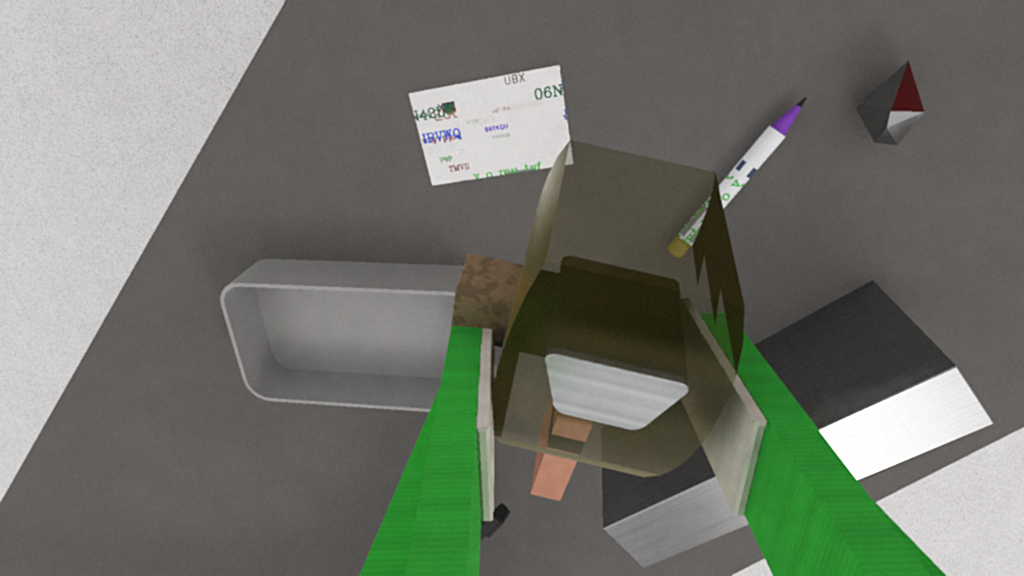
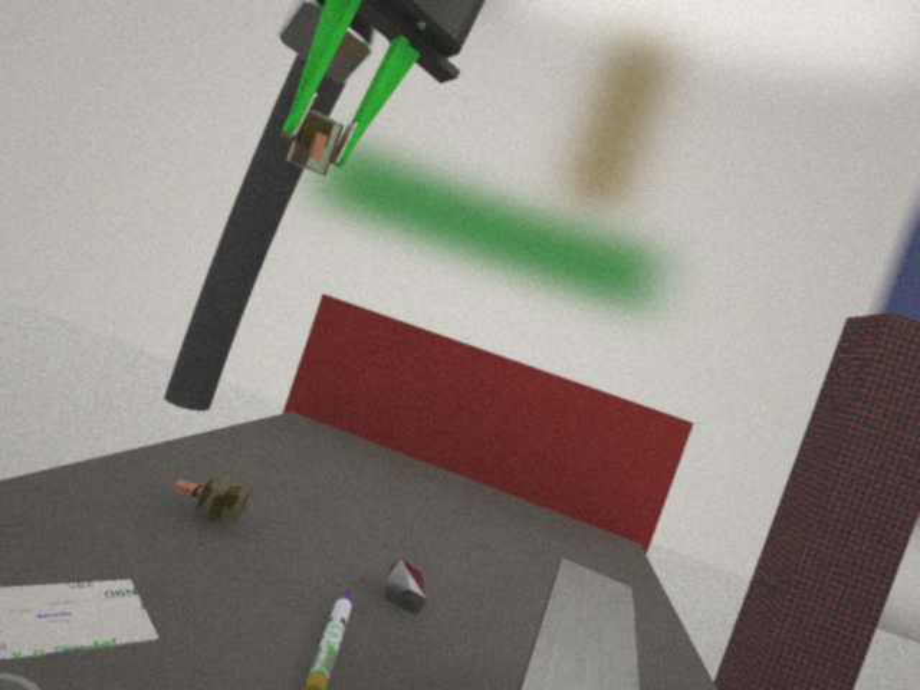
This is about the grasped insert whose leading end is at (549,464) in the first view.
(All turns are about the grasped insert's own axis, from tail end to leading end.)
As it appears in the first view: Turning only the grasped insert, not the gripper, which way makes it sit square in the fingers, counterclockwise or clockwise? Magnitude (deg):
counterclockwise, 11°

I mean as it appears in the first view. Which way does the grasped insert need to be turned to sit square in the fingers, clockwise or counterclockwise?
counterclockwise

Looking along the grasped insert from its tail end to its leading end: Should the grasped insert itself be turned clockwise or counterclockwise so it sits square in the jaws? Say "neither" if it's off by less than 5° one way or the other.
counterclockwise

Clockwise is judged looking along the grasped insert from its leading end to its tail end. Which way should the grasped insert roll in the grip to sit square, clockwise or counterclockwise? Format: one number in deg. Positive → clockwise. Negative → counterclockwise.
11
